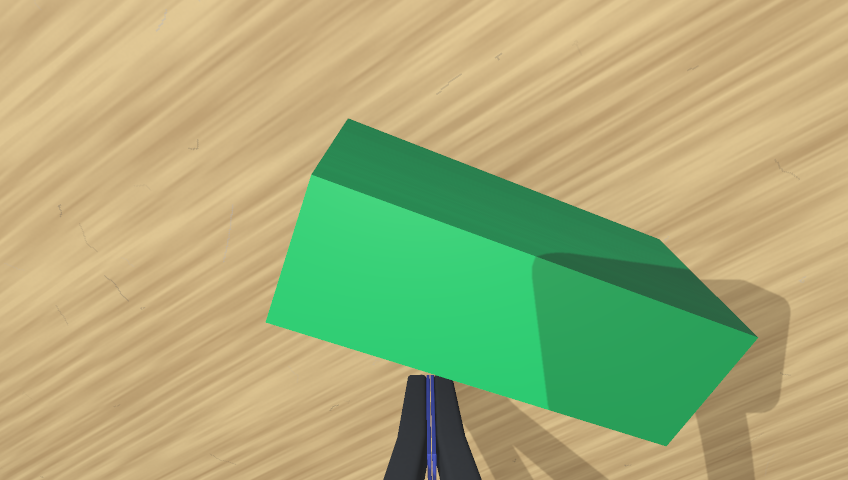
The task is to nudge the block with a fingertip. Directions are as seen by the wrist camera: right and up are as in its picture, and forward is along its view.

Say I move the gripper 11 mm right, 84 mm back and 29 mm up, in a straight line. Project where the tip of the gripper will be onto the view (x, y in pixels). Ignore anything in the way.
[542, 359]

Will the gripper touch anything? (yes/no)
yes

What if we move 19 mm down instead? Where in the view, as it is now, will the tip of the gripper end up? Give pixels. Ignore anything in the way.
[429, 457]

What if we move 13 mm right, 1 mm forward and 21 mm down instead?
[477, 462]
